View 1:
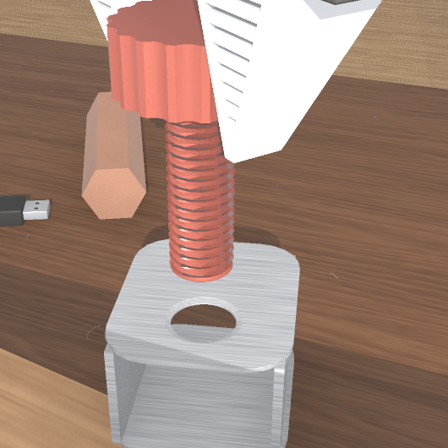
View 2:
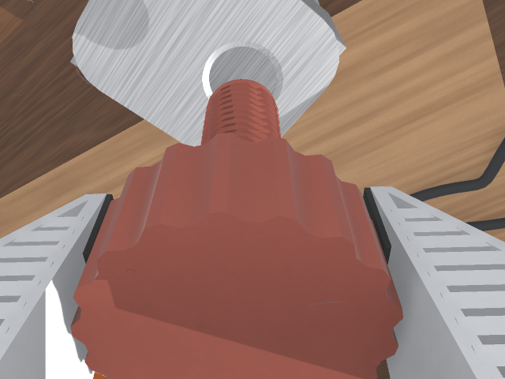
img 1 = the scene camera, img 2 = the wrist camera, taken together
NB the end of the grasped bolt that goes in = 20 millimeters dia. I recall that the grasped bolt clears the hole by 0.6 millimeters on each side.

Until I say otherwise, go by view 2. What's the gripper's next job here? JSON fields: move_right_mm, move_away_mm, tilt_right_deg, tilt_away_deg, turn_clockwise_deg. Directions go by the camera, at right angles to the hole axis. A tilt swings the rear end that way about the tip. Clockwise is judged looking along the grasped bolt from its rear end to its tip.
{"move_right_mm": 0.0, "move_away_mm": -0.4, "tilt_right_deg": 0, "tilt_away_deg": 0, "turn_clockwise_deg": 0}
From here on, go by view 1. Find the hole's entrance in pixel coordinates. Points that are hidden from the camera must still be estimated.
(203, 319)
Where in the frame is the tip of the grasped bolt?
(201, 265)
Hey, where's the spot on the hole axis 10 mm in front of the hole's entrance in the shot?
(203, 293)
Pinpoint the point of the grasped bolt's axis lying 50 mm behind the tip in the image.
(199, 113)
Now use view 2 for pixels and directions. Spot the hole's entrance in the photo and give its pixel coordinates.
(242, 81)
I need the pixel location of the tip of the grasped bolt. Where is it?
(242, 111)
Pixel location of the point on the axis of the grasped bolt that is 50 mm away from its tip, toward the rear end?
(239, 225)
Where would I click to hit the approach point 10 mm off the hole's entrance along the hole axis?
(242, 94)
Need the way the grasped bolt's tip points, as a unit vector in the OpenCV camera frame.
[0.00, -0.59, 0.81]
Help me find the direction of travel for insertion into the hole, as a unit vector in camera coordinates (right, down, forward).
[-0.01, -0.59, 0.81]
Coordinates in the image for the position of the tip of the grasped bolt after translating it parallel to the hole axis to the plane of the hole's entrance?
(242, 82)
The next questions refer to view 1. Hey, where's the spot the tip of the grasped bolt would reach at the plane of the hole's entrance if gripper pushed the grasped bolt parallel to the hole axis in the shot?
(202, 319)
